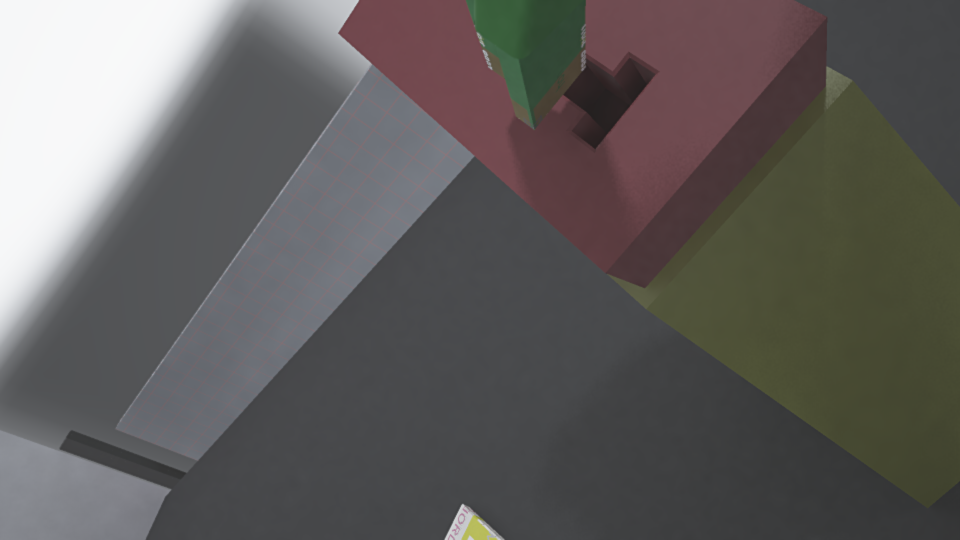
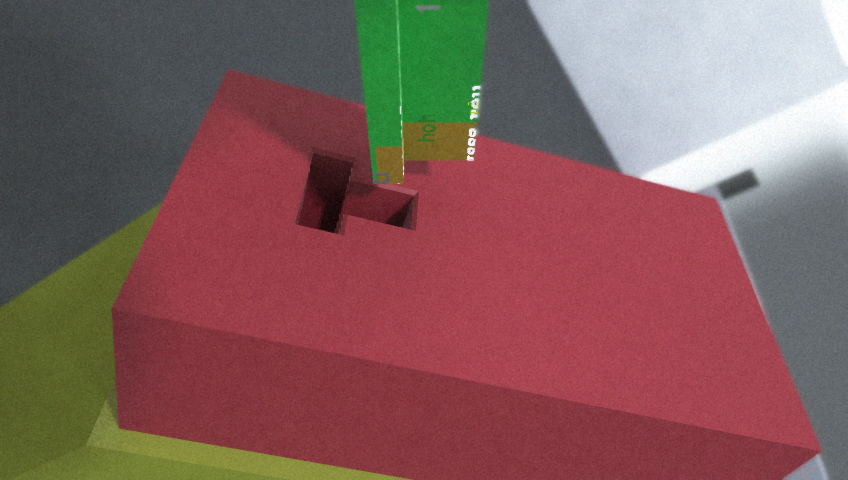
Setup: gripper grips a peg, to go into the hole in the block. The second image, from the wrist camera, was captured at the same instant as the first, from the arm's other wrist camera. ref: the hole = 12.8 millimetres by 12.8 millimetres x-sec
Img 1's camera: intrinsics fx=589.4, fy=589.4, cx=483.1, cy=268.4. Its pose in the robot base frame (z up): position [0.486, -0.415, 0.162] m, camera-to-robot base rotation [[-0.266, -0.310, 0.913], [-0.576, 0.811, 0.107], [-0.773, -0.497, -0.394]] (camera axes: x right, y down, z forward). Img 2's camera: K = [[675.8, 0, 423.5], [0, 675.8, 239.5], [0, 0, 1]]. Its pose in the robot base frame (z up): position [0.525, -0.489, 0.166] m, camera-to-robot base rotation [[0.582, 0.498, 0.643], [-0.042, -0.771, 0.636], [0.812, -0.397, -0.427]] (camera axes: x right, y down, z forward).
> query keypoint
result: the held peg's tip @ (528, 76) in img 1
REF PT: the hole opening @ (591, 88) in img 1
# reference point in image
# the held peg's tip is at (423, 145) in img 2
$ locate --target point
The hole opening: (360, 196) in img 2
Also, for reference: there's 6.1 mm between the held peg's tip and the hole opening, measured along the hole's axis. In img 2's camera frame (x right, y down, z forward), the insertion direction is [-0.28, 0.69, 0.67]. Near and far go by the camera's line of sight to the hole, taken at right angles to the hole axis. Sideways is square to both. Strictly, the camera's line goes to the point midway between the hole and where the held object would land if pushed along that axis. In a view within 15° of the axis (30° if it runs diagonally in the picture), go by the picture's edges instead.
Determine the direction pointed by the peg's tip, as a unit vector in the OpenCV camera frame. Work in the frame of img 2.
[0.00, 0.55, 0.84]
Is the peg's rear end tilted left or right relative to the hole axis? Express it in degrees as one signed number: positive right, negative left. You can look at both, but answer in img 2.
-13
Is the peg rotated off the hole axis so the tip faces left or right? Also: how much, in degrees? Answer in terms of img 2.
Right, 13 degrees
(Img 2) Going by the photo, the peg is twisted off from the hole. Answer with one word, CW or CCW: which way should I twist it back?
CW
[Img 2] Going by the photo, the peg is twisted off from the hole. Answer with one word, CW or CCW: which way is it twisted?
CCW
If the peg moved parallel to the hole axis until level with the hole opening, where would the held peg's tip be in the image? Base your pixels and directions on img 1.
(546, 93)
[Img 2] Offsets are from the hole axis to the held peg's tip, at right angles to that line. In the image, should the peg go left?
Yes
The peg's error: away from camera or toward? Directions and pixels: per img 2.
Away from the camera.
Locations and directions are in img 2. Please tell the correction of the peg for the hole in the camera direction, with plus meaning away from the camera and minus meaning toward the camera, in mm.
-5.0 mm
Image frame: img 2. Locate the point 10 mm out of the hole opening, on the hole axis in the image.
(380, 127)
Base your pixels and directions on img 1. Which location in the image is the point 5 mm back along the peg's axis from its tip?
(525, 59)
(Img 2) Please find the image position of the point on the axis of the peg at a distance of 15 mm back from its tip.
(423, 42)
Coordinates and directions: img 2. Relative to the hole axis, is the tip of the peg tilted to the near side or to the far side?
Far side
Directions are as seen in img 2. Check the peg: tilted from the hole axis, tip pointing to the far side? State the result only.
Yes
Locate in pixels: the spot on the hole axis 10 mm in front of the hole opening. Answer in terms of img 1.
(565, 58)
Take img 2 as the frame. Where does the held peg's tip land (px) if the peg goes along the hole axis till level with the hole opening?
(410, 184)
